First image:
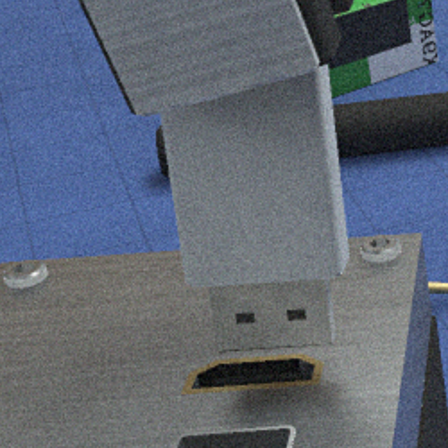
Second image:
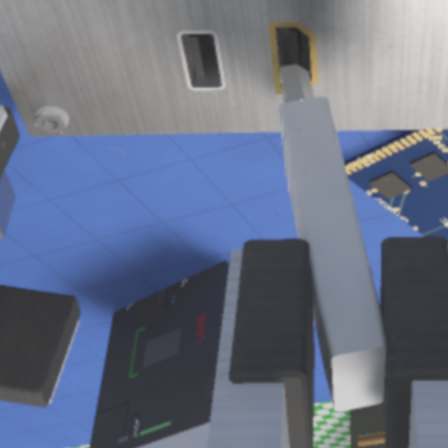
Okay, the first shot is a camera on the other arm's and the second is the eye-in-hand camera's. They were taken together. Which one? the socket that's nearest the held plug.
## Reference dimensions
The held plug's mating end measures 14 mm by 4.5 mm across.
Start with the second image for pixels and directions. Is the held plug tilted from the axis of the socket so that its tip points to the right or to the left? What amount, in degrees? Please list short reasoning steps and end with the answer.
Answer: Tip at x=295, y=93
30 mm back along its center line: x=331, y=252
If it were straight, that would be at x=291, y=255
The difference has a component of 39.6 px to the right
At about 7.2 px/mm, that's 39.6 / 7.2 = 5.5 mm
Its back end leans asin(5.5 / 30) = 11° that way, so its tip points to the left
=> left, 11°

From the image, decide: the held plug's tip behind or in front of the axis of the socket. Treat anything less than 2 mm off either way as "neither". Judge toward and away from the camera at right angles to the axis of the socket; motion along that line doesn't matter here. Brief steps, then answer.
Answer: The second image: tip at x=295, y=93, socket at x=294, y=59
The first image: tip at x=278, y=342, socket at x=255, y=373
Let g be the gap along the axis, d the offset away from the second image's camera, and s the offset to the right in the second image
s ≈ 0.4 mm
In the second image it looks 5.5 mm out along the axis: 0.72 g + 0.69 d = 5.5
In the first image it looks 3.1 mm out along the axis: 0.85 g - 0.18 d + 0.5 s = 3.1
Solving: g = 4.2 mm, d = 3.6 mm
=> behind

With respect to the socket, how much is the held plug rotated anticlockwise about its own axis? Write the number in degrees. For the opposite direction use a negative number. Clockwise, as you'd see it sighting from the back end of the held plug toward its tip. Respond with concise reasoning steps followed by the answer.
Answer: Across its tip, its midline runs from x=282, y=95 to x=309, y=91
Matched to the socket, that would run from x=282, y=95 to x=309, y=91
So it's rolled about 0°
=> 0

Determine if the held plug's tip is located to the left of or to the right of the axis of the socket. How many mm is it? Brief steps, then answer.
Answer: Tip at x=295, y=93, socket at x=294, y=59
Gap along the axis ≈ 4.2 mm
Pushed straight in, it lands at x=296, y=74
Its miss has a component of 2.3 px to the right
Scale that way ≈ 6.1 px/mm
Offset = 2.3 / 6.1 = 0.4 mm
=> right, 0.4 mm

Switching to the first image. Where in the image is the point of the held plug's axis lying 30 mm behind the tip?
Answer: x=247, y=105

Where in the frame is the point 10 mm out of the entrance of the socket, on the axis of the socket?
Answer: x=241, y=304

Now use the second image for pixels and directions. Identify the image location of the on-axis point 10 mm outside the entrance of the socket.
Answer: x=293, y=106

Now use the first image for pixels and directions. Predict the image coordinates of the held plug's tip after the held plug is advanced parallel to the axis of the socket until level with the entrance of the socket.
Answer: x=284, y=370
